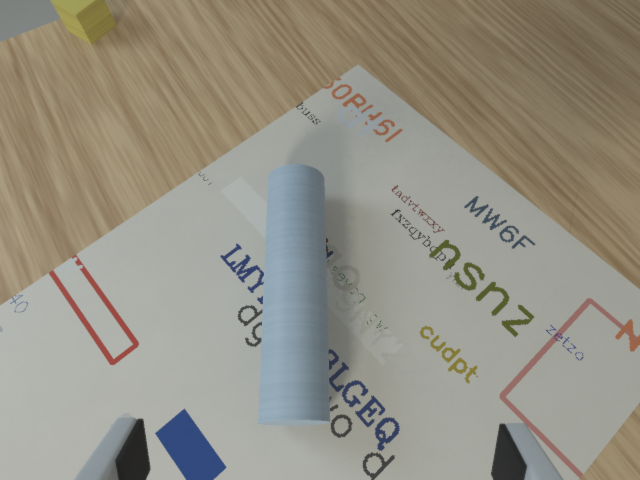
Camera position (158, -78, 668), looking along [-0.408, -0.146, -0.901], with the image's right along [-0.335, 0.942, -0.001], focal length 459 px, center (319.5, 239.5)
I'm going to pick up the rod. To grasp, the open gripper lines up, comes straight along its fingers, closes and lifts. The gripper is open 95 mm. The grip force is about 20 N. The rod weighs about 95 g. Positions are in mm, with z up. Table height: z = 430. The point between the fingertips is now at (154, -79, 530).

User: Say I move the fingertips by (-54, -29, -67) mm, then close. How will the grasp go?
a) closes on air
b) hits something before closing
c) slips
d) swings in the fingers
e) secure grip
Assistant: c
